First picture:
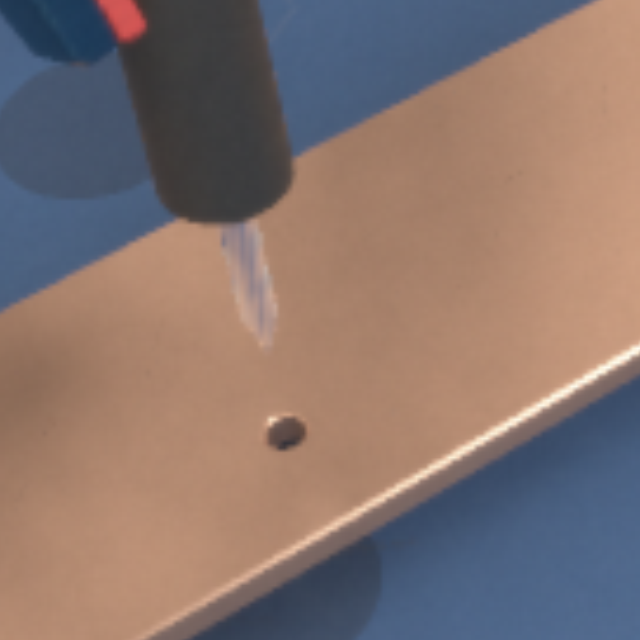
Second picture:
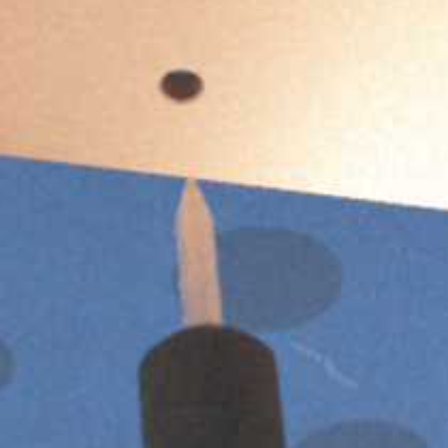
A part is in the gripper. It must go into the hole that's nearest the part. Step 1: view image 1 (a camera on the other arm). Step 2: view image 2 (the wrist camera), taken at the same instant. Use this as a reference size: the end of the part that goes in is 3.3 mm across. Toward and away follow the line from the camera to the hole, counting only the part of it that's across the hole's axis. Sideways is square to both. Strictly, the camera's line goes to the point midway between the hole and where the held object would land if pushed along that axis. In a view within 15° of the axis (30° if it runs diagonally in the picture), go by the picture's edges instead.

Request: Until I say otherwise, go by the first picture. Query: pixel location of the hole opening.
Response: (285, 431)
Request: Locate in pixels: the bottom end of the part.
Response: (268, 351)
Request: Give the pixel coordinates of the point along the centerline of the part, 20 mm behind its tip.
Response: (227, 184)
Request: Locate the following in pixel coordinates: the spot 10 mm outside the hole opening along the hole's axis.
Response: (262, 361)
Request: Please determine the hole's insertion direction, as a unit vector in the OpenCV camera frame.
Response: [0.01, 0.62, 0.78]
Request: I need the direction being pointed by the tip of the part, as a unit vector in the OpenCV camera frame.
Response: [-0.01, 0.67, 0.74]
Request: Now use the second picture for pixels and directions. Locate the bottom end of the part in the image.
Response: (190, 177)
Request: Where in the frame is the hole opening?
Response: (181, 87)
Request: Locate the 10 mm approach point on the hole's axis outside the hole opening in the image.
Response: (181, 172)
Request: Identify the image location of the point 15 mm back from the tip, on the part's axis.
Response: (202, 313)
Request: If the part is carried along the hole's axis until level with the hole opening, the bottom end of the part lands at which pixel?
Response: (190, 87)
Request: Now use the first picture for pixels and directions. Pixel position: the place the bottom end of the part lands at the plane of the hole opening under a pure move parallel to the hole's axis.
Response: (291, 426)
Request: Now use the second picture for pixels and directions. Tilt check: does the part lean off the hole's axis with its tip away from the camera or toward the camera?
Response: Away
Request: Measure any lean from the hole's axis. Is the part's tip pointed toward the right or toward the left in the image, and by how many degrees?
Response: Toward the left, 3.8°
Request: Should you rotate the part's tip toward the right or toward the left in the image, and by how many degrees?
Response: Toward the right, 3.8°
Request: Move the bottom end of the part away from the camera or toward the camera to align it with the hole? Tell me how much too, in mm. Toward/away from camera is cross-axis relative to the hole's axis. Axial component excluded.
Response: 0.0 mm
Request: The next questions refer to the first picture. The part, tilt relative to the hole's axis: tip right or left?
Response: Left
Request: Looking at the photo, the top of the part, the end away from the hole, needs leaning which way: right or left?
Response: left
